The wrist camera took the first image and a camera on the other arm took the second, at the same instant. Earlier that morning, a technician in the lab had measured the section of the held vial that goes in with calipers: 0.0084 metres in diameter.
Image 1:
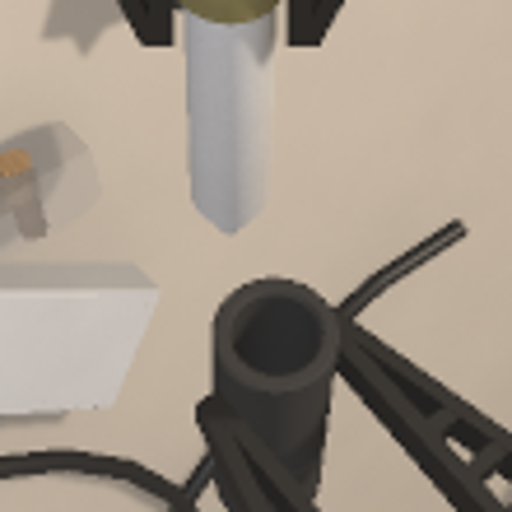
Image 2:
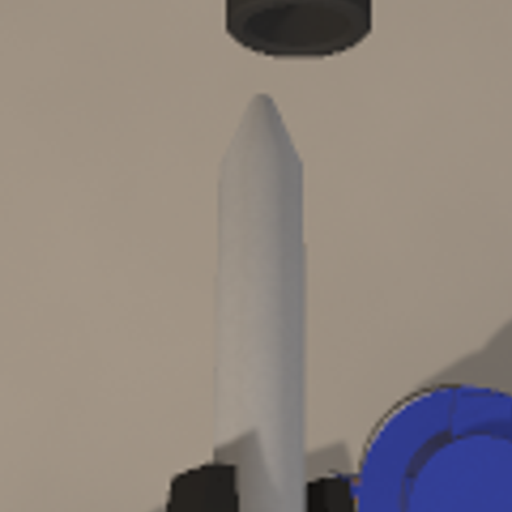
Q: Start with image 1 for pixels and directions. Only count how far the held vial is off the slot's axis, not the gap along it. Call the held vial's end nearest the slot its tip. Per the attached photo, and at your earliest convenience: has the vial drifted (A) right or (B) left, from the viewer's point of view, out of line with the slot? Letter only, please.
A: B
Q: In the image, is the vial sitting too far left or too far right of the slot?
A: Left
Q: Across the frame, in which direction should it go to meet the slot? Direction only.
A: right
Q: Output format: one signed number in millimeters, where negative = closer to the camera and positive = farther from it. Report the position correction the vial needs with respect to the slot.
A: -12
